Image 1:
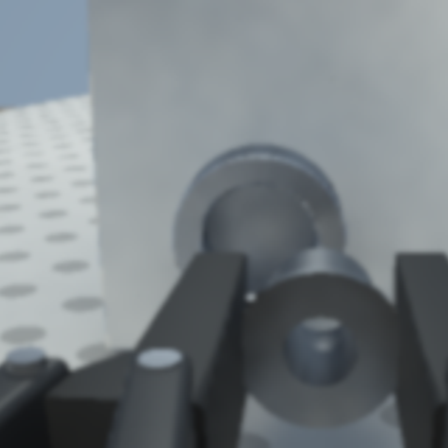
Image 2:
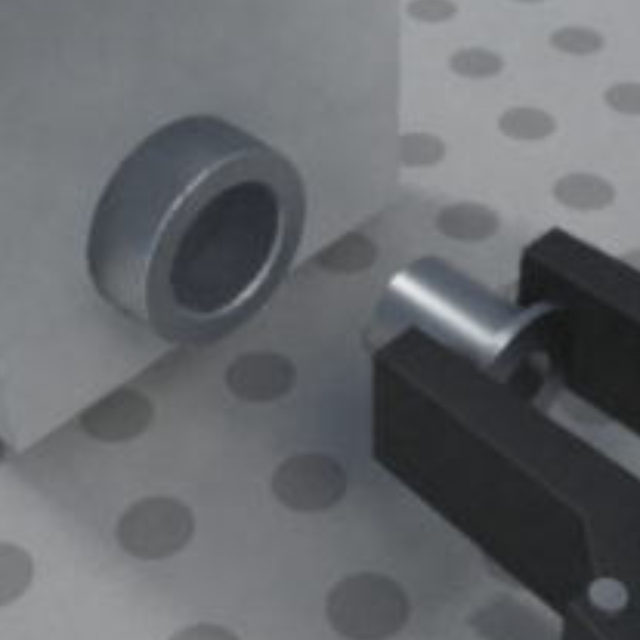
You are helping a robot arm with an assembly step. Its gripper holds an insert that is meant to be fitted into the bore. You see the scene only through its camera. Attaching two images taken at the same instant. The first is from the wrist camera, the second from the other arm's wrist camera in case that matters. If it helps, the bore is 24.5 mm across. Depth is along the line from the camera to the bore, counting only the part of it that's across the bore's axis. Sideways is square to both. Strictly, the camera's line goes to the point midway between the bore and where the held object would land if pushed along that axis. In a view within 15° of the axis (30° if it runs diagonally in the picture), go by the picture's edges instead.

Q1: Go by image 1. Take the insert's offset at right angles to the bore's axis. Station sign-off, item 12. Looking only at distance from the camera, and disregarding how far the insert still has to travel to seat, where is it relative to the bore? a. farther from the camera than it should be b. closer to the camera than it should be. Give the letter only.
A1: a
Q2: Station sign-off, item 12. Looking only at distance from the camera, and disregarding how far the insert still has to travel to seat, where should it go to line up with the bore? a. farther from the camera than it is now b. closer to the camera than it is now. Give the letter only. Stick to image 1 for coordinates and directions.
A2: b
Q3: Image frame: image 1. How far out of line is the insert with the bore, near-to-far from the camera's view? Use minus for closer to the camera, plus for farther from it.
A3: +1.8 mm
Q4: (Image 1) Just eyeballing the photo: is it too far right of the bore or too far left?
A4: It's too far right.
